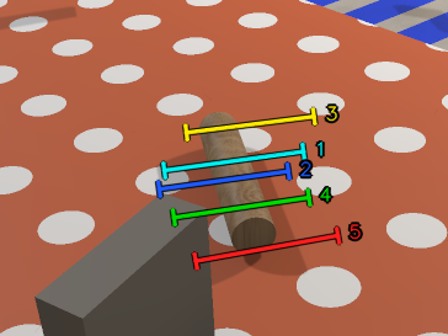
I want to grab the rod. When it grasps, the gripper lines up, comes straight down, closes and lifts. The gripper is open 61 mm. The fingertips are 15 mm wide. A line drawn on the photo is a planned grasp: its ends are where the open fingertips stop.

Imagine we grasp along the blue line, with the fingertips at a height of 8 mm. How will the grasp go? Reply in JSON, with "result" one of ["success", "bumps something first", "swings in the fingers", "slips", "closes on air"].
{"result": "success"}
